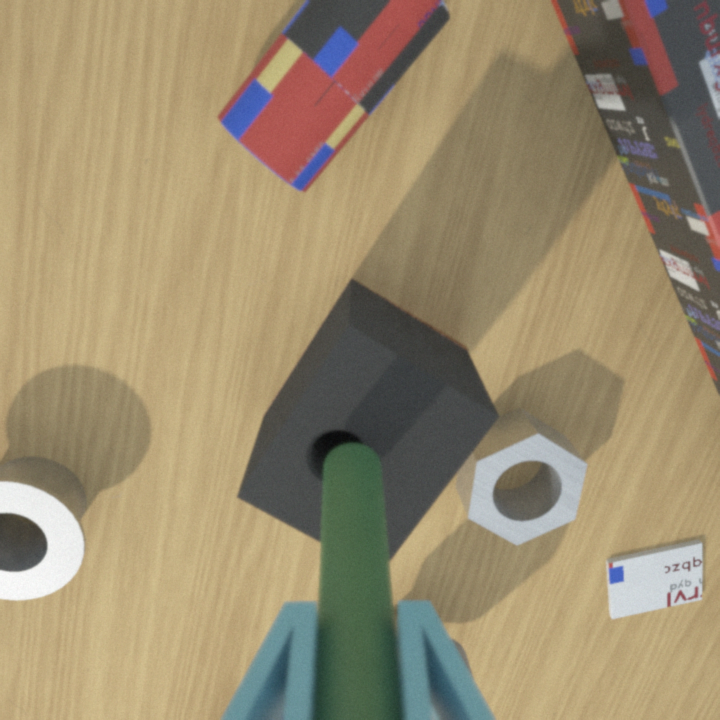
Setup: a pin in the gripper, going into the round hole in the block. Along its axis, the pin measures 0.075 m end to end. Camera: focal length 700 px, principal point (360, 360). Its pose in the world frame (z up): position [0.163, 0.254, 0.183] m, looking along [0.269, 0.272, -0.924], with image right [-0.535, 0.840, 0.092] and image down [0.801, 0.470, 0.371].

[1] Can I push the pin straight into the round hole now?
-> No. Tilt the pin's back end 6° nearer to the camera, pivoting on its tip. Shift the pin 3 mm to the left. Then slide it straight in.
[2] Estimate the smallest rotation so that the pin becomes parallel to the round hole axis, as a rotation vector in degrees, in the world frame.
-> [5, -5, -1]
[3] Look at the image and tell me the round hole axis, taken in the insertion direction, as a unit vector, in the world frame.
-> [0.00, 0.11, -0.99]
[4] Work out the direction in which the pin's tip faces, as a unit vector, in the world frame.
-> [-0.08, 0.03, -1.00]
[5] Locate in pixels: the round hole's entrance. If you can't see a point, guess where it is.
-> (338, 457)
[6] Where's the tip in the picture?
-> (352, 467)
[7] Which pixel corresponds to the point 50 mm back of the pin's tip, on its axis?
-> (356, 656)
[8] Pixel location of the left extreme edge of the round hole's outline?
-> (310, 455)
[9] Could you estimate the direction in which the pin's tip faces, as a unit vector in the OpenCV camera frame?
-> [-0.02, -0.42, 0.91]
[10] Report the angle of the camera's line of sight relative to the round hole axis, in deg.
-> 27°
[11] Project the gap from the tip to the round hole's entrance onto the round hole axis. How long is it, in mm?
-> 5 mm
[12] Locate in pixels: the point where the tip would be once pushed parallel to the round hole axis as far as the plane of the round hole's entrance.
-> (352, 456)
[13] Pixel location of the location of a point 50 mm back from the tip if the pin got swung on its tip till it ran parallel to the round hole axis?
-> (349, 626)
